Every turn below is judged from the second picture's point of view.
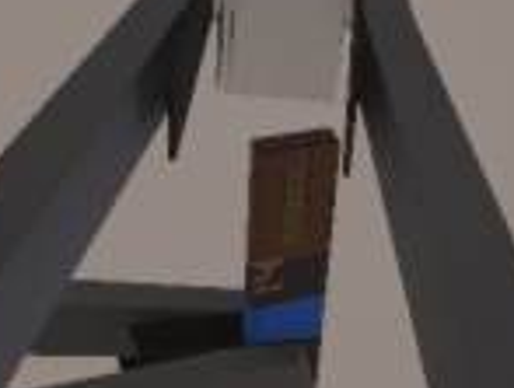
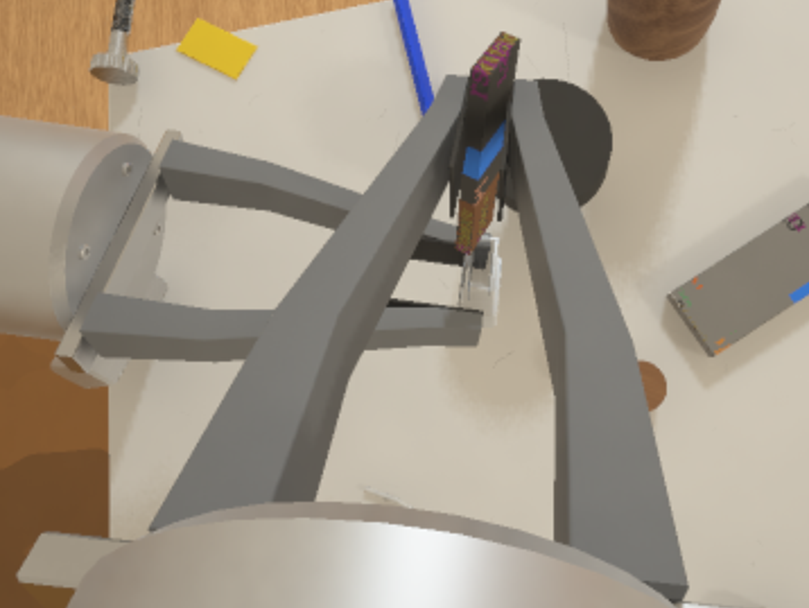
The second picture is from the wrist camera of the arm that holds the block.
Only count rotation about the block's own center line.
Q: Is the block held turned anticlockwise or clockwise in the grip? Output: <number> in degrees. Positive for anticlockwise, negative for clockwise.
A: -23.1
